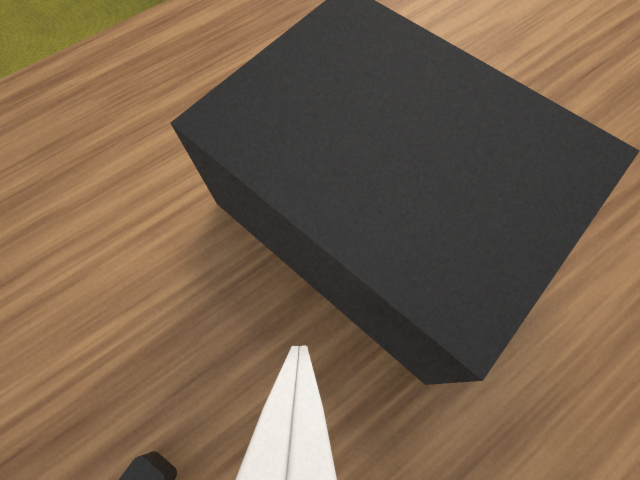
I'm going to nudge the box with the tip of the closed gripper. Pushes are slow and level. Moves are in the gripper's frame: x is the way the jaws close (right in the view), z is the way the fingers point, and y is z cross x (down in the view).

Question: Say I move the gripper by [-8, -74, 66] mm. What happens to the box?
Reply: It slides, and turns clockwise by about 20° (seen from above).

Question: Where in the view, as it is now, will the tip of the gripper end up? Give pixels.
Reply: [286, 145]
